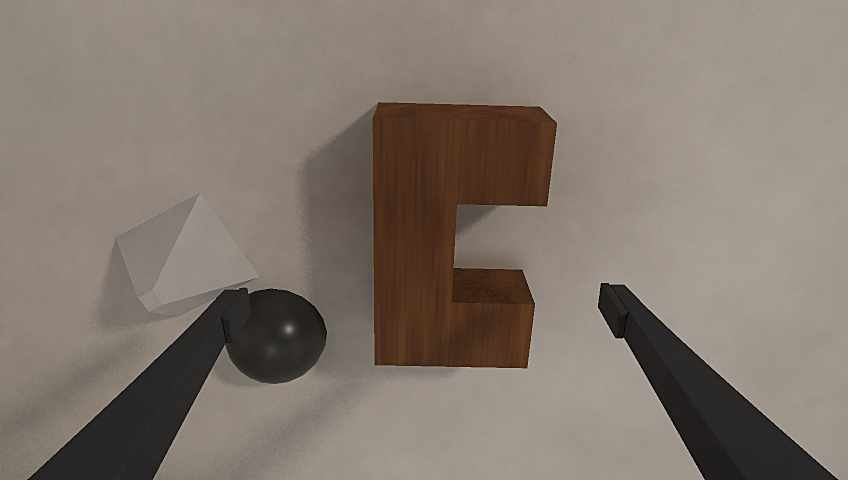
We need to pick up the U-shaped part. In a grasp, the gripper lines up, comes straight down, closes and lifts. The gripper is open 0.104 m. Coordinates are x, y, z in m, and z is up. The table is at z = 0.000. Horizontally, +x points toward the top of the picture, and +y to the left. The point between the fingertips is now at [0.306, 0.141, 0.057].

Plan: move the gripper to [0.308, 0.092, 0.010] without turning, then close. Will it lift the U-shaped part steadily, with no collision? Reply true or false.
false

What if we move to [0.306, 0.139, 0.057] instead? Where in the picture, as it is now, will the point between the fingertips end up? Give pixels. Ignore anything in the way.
[429, 297]

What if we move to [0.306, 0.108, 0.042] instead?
[525, 274]
